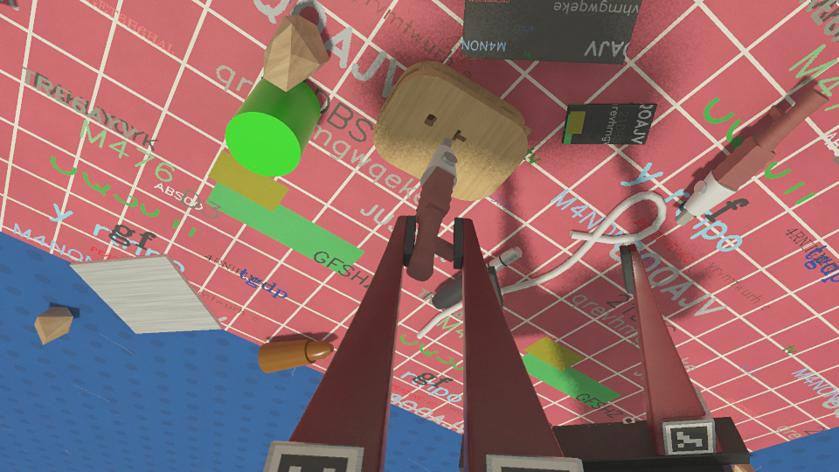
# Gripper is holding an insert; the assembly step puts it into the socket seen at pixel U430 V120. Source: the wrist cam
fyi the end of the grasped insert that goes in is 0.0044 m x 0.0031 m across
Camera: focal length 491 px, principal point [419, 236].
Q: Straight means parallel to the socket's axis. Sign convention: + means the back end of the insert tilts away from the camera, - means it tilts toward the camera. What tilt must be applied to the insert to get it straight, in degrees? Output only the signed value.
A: +2
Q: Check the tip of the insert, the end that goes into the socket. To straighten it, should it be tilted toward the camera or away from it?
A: Toward the camera
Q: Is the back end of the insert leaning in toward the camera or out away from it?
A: toward
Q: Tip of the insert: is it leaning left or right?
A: Right.
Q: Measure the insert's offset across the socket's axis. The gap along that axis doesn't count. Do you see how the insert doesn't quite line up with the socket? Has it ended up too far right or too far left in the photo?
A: It's ended up too far right.
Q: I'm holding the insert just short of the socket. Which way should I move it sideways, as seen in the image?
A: Left.
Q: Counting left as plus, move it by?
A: 6.7 mm
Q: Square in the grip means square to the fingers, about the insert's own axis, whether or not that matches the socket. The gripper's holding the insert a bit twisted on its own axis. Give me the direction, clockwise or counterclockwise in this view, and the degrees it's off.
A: Clockwise, 29°
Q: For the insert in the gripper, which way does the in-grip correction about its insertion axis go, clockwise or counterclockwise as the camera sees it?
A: counterclockwise
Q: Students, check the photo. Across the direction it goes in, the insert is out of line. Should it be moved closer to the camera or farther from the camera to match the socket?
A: Closer
